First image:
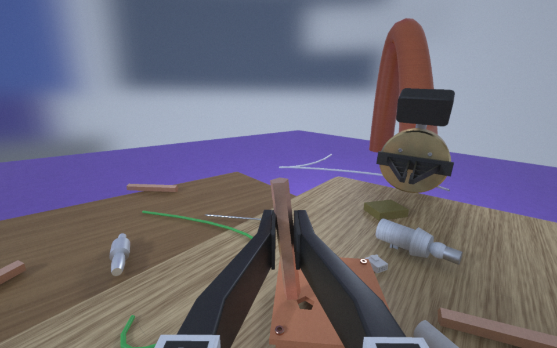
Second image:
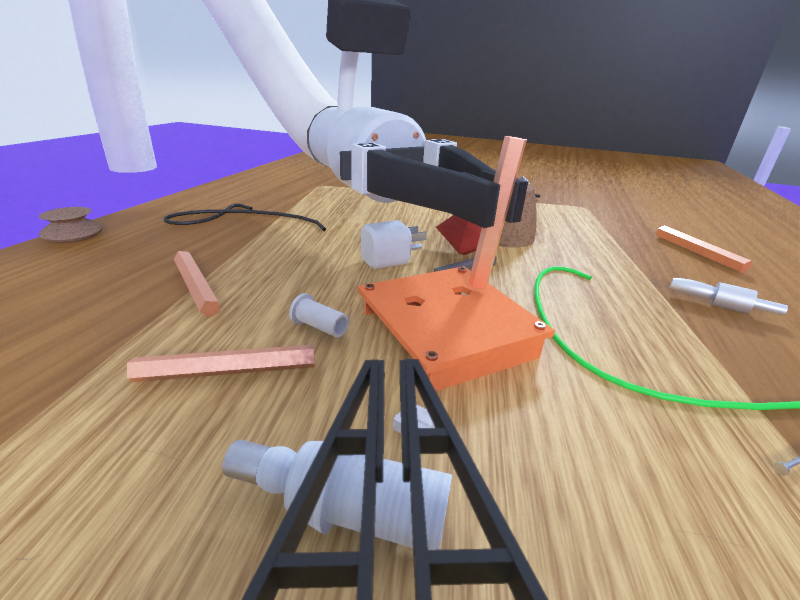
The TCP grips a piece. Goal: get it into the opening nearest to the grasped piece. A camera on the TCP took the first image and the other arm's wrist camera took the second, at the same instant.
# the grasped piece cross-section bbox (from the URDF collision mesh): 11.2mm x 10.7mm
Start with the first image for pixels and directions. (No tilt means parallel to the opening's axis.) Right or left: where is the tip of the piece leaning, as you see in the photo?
right
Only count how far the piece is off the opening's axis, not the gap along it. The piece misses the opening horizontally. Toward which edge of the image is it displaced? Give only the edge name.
left
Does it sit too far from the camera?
Yes.
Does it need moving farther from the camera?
No.
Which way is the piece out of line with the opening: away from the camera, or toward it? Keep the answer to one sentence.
It is out of line away from the camera.
